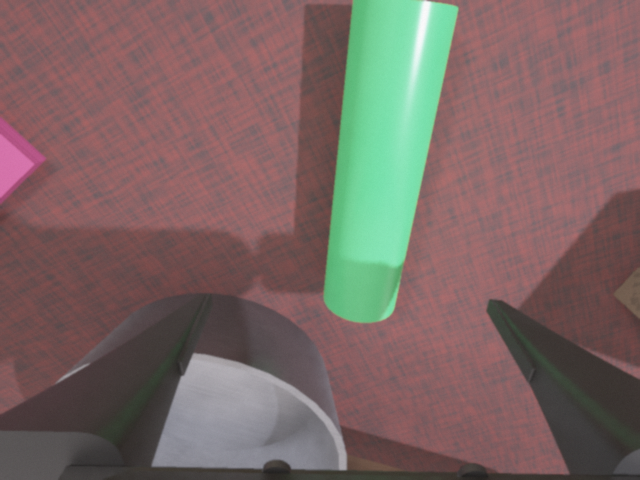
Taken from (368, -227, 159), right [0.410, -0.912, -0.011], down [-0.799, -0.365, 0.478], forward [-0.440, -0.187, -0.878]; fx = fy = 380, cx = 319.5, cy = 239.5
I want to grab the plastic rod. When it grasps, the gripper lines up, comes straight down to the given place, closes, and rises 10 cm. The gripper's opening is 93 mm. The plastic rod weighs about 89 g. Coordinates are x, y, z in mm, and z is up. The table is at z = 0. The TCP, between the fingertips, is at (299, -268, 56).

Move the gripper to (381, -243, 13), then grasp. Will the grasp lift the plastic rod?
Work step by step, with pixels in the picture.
Open fingertips: (243, 12) and (526, 17)
Their height above the table: 13 mm
Way in: clear.
The fingers overlap it by 20 mm from their tips.
Width at the pads: 32 mm
Once gripped, the pads press on it head-on.
Weight: about 89 g
Center of mass: (377, 179), 57 mm horizontally from the middle of where it's gripped
The pads can hold that.
Answer: Yes

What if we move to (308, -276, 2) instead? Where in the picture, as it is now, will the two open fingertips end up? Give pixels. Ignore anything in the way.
(266, 218) and (470, 222)

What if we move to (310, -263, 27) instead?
(227, 230) and (466, 235)

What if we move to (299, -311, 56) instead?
(328, 340) and (587, 344)

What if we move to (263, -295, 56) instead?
(251, 389) and (488, 394)

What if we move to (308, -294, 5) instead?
(301, 236) and (503, 239)

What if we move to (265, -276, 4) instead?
(234, 291) and (420, 295)

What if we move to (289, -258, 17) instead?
(207, 254) and (421, 258)

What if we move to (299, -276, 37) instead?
(244, 276) and (486, 281)
